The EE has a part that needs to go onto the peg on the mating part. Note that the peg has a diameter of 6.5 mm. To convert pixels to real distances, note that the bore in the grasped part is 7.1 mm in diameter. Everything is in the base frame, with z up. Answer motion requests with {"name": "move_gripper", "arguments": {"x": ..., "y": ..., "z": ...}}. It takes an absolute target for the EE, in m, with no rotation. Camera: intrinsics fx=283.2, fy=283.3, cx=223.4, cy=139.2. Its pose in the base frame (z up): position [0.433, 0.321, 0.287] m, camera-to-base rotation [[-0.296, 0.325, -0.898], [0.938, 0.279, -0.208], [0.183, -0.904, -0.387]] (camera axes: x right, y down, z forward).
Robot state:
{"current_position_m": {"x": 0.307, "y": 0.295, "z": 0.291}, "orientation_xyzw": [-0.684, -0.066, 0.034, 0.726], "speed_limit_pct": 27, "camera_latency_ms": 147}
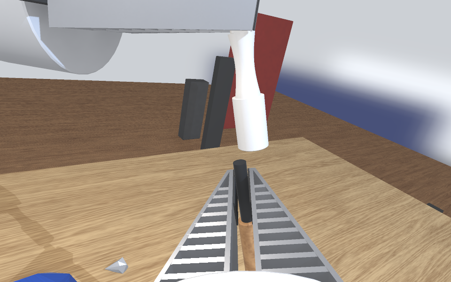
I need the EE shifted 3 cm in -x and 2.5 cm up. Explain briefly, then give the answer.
Now at {"x": 0.307, "y": 0.295, "z": 0.291}
Move by {"x": -0.030, "y": 0.000, "z": 0.025}
x: 0.307 - 0.030 = 0.277
y: 0.295 + 0.000 = 0.295
z: 0.291 + 0.025 = 0.316
=> {"name": "move_gripper", "arguments": {"x": 0.277, "y": 0.295, "z": 0.316}}
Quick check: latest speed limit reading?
27%
